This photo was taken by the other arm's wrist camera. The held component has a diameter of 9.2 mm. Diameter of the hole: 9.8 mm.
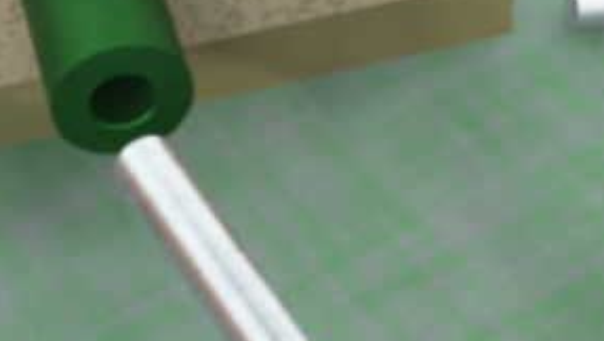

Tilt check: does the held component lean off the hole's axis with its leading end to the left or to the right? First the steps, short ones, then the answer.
Leading end at [140, 158]
30 mm back along its center line: [240, 302]
If it were straight, that would be at [188, 320]
The difference has a component of 55.3 px to the right
At about 7.59 px/mm, that's 55.3 / 7.59 = 7.3 mm
Its tail end leans asin(7.3 / 30) = 14° that way, so its leading end points to the left
Answer: left
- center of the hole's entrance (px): [123, 101]
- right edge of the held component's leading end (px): [163, 147]
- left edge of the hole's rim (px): [90, 111]
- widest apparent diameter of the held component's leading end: 52 px
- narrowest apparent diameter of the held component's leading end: 34 px
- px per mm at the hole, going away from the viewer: 5.0
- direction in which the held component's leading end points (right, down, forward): [-0.48, -0.72, 0.51]
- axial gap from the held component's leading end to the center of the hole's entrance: 11.9 mm
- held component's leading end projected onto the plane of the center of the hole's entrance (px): [123, 100]
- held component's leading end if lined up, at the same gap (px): [140, 159]
